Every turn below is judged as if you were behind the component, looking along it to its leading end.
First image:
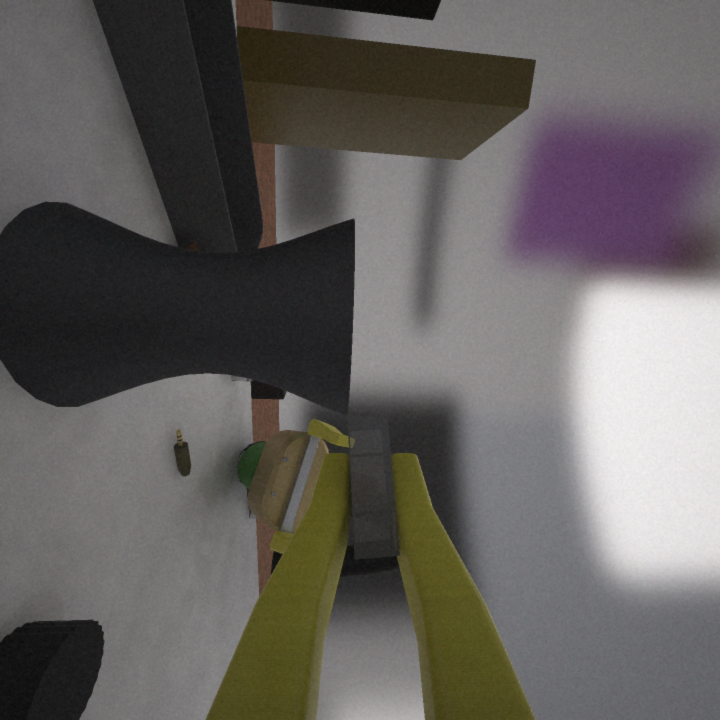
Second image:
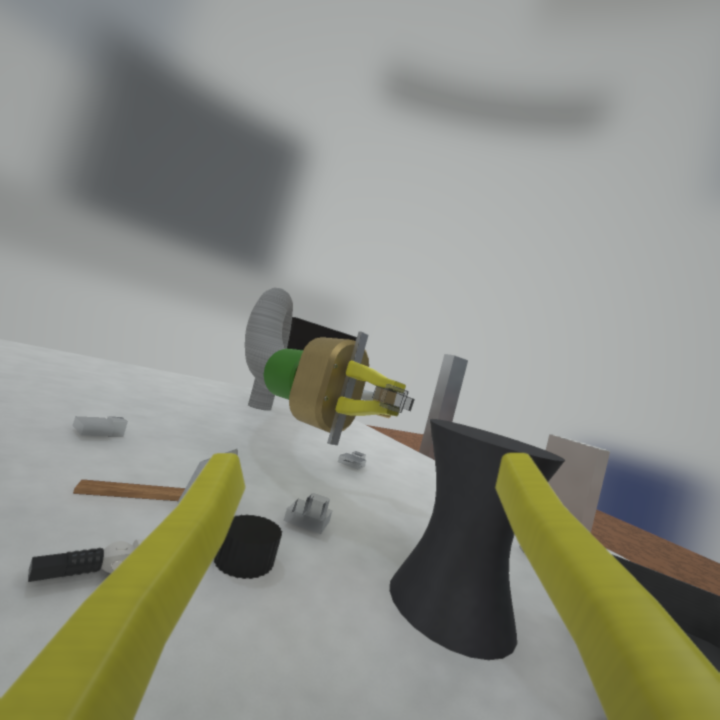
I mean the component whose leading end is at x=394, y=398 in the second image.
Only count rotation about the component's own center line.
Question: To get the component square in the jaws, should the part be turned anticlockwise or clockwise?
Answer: Clockwise
